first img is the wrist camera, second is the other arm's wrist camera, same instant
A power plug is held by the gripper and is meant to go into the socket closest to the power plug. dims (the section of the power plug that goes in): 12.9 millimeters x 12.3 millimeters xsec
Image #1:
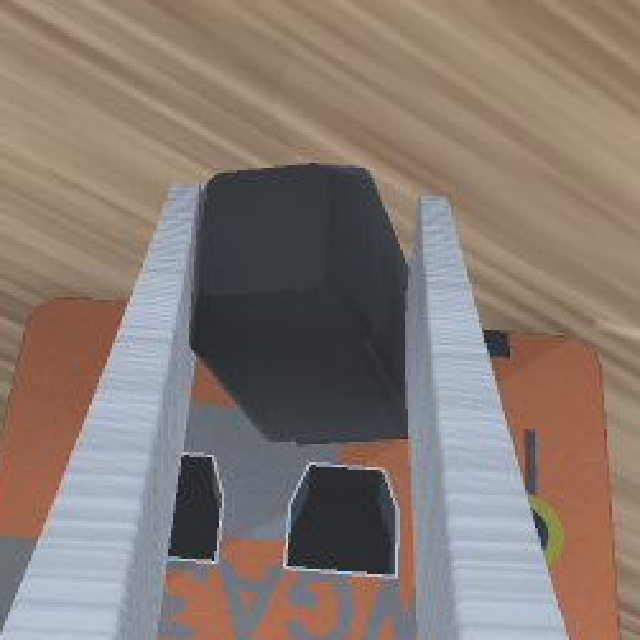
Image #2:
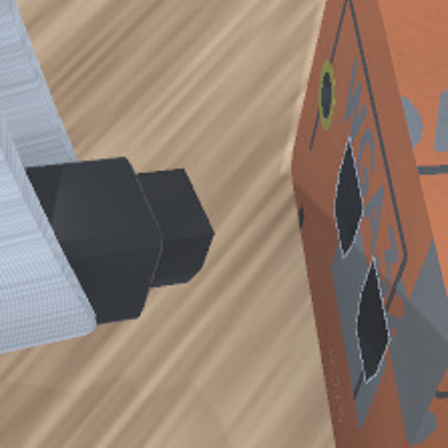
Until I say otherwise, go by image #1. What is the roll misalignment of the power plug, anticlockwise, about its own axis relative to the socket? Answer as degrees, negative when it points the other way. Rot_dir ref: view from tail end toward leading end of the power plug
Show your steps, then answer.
Across its leading end, its midline runs from (300, 390) to (410, 382)
Matched to the socket, that would run from (300, 388) to (410, 384)
So it's rolled about 2° anticlockwise
So: 2

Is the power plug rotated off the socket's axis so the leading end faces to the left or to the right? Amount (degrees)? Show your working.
Leading end at (354, 386)
30 mm back along its center line: (284, 264)
If it were straight, that would be at (374, 221)
The difference has a component of 82.9 px to the left
At about 10.98 px/mm, that's 82.9 / 10.98 = 7.6 mm
Its tail end leans asin(7.6 / 30) = 15° that way, so its leading end points to the right
So: 15° right

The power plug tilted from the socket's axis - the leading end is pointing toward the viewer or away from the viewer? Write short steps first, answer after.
Leading end at (354, 386)
30 mm back along its center line: (284, 264)
If it were straight, that would be at (374, 221)
The difference has a component of 44.2 px toward the viewer
At about 8.86 px/mm, that's 44.2 / 8.86 = 5.0 mm
Its tail end leans asin(5.0 / 30) = 10° that way, so its leading end points away from the viewer
So: away

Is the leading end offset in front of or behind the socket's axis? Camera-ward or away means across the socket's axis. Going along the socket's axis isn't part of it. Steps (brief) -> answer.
Image #1: leading end at (354, 386), socket at (343, 518)
Image #2: leading end at (189, 230), socket at (347, 203)
Let g be the gap along the axis, d the offset away from image #1's camera, and s the offset to the right in image #1
s ≈ -0.5 mm
In image #1 it looks 14.1 mm out along the axis: 0.42 g + 0.91 d = 14.1
In image #2 it looks 22.2 mm out along the axis: 0.97 g + 0.19 d + 0.14 s = 22.2
Solving: g = 21.9 mm, d = 5.4 mm
So: behind

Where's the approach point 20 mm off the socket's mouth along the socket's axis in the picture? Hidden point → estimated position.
(353, 438)

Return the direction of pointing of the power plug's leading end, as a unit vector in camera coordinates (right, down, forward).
[0.24, 0.49, 0.84]

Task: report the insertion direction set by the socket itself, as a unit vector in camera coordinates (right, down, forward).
[-0.03, 0.62, 0.79]

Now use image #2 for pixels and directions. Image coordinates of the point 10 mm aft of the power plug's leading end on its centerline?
(124, 239)

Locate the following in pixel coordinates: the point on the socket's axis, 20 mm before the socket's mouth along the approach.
(206, 205)

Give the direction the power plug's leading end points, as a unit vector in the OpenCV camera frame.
[0.92, -0.15, 0.36]

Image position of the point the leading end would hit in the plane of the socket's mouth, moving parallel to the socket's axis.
(340, 228)

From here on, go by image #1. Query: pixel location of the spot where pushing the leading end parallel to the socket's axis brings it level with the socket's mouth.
(344, 477)

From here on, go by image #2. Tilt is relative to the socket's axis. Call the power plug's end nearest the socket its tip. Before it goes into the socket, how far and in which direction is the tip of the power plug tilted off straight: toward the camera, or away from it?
16° away from the camera

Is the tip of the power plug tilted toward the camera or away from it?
away
